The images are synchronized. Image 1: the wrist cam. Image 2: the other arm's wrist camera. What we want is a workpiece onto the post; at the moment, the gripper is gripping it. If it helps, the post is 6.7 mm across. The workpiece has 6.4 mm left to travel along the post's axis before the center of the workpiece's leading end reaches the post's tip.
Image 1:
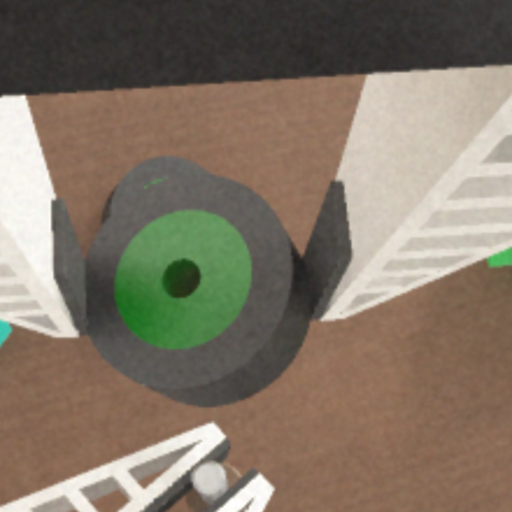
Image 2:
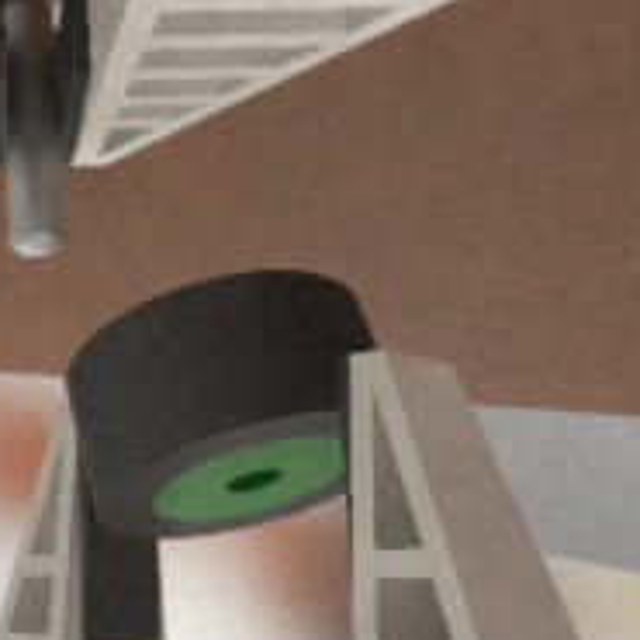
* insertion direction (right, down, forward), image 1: [0.08, 0.24, 0.97]
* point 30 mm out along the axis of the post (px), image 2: [48, 512]
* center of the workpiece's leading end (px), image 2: [209, 345]
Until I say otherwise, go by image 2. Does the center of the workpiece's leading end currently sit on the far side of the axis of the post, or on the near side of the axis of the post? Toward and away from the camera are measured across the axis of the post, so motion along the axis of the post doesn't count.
far side
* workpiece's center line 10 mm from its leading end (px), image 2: [232, 414]
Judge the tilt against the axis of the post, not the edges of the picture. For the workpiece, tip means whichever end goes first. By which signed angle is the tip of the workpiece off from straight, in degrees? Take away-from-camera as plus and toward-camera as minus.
+10.7°
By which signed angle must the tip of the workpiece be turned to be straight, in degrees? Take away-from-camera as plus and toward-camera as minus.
-10.7°
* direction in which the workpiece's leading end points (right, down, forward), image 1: [0.34, 0.22, 0.91]
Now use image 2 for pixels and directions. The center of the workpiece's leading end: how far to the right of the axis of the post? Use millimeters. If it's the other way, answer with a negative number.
+20.5
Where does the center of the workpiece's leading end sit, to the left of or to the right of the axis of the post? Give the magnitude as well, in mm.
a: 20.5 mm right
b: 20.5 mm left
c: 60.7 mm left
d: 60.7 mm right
a
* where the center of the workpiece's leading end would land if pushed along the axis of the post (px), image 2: [205, 299]
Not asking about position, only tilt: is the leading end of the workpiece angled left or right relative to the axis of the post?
left
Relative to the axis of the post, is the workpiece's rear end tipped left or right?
right
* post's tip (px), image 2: [37, 248]
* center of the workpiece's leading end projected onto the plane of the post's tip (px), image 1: [214, 318]
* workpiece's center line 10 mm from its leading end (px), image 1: [197, 293]
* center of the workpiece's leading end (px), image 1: [213, 308]
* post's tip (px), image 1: [208, 476]
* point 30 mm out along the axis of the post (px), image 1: [199, 457]
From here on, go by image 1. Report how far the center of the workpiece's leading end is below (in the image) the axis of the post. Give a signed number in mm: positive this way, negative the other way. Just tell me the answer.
-32.8
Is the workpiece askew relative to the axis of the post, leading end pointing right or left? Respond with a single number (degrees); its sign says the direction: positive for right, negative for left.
+15.3
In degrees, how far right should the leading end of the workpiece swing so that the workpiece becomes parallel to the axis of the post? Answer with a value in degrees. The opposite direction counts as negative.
-15.3
